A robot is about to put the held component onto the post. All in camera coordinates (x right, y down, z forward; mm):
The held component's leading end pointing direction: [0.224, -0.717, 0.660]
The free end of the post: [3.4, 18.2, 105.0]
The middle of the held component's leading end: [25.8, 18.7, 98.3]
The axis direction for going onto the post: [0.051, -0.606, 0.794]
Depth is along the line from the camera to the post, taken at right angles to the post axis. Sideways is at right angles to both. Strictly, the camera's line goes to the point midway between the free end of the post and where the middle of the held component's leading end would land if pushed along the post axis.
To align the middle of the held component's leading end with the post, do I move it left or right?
Left
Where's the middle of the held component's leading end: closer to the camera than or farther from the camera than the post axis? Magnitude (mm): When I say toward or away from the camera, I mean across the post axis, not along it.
Closer, 0.4 mm
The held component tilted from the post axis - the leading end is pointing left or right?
Right
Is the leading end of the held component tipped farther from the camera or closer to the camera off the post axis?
Closer
